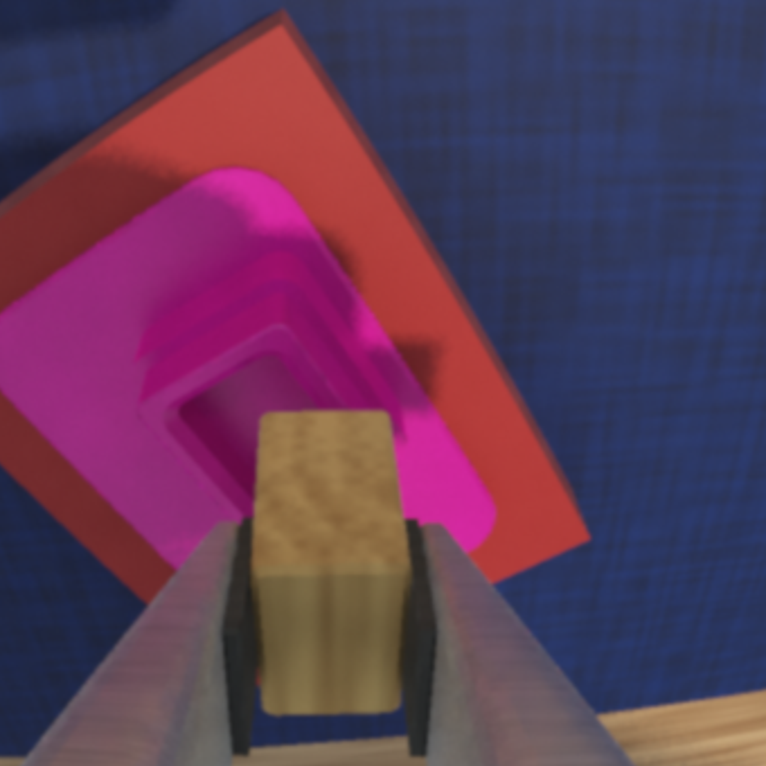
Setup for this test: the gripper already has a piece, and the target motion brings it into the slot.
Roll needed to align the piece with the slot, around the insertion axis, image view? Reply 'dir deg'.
ccw 31.5
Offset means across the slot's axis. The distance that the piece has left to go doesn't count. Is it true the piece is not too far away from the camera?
Yes
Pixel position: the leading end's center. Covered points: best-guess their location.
(325, 484)
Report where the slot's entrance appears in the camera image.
(272, 449)
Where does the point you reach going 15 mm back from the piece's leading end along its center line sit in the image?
(328, 563)
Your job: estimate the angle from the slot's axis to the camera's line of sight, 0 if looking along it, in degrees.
36.3
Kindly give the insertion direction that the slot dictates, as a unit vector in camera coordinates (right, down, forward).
[-0.06, -0.65, 0.76]
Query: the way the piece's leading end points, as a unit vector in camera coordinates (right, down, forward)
[-0.04, -0.64, 0.77]
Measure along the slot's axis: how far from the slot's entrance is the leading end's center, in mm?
10 mm
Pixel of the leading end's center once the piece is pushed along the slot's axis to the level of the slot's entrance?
(322, 437)
